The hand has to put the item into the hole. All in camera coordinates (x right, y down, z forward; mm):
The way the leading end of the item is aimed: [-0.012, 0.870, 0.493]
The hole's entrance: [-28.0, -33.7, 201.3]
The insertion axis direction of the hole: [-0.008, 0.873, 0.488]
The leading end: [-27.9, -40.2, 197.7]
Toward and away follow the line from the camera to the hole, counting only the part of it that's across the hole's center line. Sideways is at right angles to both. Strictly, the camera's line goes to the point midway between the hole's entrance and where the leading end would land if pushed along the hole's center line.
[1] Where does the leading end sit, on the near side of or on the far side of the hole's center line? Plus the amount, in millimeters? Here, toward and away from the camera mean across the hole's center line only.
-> 0.0 mm
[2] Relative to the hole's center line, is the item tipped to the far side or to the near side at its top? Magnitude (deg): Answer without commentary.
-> 0°
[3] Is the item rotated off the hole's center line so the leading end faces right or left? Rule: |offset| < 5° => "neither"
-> neither
